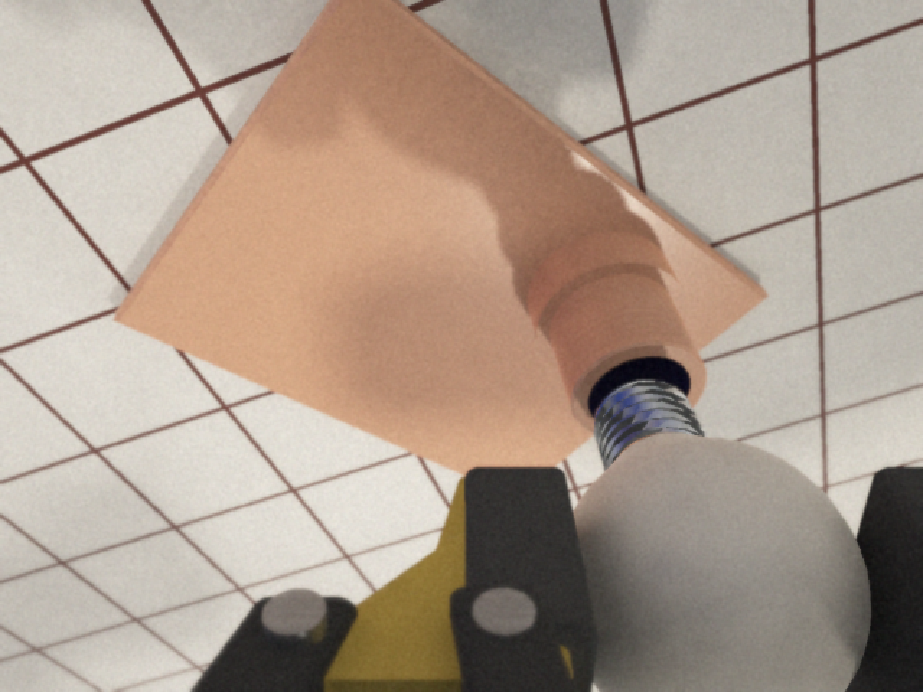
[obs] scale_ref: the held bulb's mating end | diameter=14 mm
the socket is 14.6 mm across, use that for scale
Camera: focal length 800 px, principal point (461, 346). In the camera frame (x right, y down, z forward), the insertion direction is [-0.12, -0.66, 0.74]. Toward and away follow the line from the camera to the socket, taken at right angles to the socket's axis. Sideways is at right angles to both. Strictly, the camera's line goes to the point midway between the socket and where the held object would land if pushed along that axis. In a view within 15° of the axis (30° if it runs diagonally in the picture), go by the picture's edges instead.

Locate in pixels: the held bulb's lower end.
(642, 420)
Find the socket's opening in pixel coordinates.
(639, 394)
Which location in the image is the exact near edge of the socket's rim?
(626, 360)
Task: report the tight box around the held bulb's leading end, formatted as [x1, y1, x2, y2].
[593, 377, 690, 461]
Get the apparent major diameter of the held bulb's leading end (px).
99 px
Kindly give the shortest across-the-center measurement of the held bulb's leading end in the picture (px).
81 px
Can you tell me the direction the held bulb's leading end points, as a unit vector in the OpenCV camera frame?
[0.00, -0.45, 0.89]
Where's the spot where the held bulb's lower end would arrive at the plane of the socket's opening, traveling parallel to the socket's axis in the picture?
(635, 404)
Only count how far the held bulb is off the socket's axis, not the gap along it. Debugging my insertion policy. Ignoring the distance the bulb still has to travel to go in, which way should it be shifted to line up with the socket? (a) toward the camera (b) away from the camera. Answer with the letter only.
a
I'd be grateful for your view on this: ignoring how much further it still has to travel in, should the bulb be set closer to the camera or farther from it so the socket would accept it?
closer
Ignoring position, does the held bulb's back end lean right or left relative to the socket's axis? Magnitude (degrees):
0 deg
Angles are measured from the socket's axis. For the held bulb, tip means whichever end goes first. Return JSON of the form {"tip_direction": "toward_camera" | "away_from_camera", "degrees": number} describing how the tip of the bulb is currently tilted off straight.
{"tip_direction": "away_from_camera", "degrees": 17}
